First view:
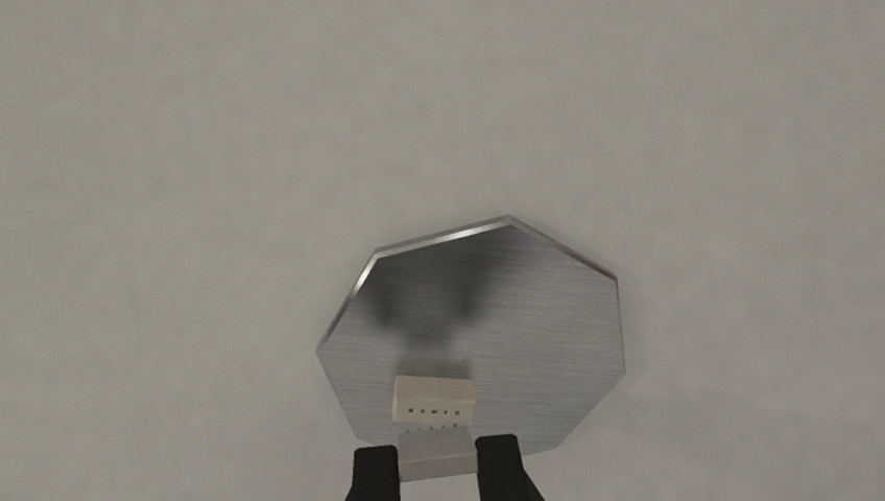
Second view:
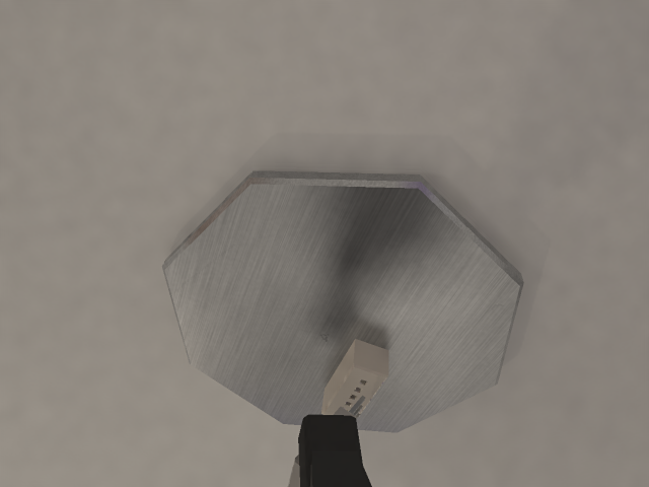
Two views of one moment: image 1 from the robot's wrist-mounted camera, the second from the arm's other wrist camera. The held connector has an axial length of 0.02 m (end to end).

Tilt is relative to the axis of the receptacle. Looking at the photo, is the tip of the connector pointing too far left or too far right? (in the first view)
It's pointing too far left.
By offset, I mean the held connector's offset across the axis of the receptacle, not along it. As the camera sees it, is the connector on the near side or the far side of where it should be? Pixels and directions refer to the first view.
the far side
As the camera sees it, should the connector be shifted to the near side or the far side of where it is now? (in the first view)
the near side
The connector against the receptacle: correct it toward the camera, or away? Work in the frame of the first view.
toward the camera
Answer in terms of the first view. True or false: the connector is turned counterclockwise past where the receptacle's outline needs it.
True
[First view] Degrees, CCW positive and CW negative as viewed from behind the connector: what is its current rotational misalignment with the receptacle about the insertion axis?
11°
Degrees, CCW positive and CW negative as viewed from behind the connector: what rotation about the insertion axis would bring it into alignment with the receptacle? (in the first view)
-11°
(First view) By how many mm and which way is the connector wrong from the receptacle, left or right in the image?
0.9 mm left
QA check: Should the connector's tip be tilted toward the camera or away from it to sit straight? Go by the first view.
The tip should be tilted 29° toward the camera.
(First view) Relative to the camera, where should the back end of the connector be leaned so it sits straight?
Away from the camera
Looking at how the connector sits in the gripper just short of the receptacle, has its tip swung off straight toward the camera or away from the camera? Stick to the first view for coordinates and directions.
Its tip has swung 29° away from the camera.
